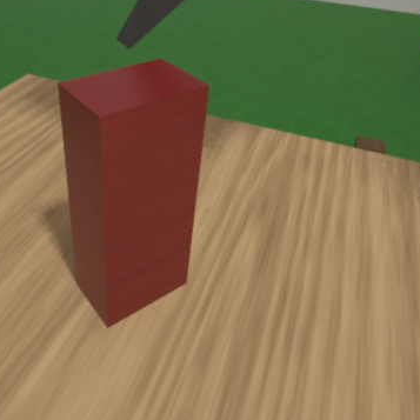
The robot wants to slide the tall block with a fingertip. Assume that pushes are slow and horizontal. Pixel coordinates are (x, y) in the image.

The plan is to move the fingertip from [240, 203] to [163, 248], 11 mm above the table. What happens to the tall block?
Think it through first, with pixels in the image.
In the image, it goes mostly left.
The center of mass is at [133, 199]. Projected to the push's height, it's at [132, 266].
The push's line passes through the center of mass.
Pushing left, through the center of mass, slides it with almost no turn.
Answer: It slides along with almost no turn.
